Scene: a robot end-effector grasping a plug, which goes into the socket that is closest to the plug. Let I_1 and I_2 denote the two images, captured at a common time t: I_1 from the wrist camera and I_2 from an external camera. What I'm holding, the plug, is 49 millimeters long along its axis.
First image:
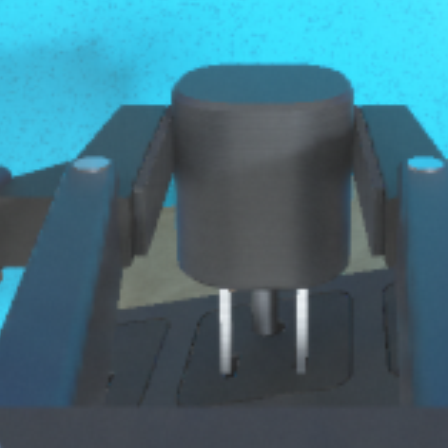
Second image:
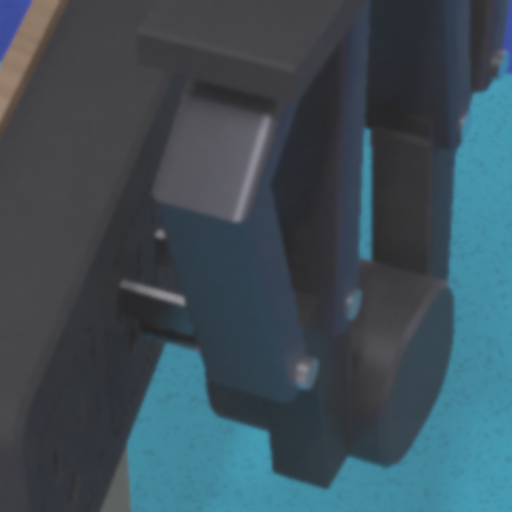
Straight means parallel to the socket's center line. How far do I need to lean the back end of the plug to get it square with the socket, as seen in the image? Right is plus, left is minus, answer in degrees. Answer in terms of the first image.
-12°

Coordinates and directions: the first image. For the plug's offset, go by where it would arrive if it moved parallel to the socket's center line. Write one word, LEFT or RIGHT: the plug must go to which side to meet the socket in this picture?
RIGHT

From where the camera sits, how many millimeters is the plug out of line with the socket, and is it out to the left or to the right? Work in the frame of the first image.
0.9 mm, to the left

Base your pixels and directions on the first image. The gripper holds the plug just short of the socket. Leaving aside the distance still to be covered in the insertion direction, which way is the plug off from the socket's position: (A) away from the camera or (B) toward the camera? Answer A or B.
B

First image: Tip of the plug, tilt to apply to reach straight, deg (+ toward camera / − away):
2°

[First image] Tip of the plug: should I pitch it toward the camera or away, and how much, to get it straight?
Toward, 2°

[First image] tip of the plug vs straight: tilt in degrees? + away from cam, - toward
+2°

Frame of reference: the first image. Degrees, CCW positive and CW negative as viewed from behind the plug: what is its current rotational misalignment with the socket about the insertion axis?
4°

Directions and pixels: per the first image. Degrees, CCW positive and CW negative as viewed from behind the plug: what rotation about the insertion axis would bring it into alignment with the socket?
-4°

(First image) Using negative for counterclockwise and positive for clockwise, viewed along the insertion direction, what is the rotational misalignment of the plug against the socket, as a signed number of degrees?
-4°
